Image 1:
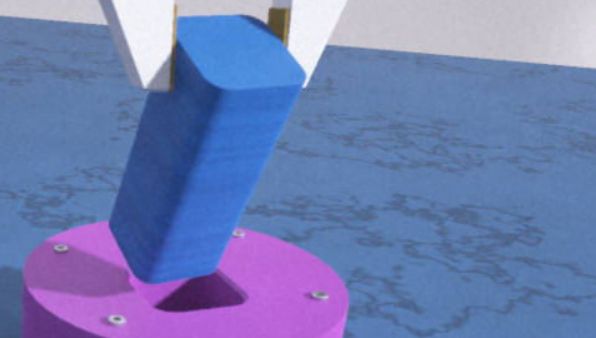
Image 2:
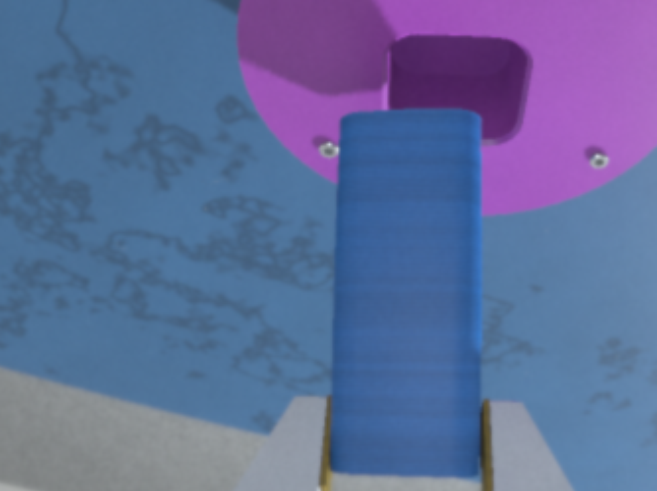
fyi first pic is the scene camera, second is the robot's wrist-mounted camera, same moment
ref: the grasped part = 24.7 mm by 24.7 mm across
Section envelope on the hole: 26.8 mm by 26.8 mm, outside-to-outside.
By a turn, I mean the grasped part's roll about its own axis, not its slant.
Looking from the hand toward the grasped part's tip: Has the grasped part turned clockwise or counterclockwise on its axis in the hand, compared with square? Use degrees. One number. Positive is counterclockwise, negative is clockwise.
6

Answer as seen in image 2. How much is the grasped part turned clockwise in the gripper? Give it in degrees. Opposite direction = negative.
-6

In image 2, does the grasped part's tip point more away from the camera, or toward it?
away

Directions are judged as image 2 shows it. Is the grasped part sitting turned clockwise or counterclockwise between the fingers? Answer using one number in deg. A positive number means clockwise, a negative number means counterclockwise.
-6

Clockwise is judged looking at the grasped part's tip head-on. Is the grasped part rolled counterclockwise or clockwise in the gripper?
clockwise
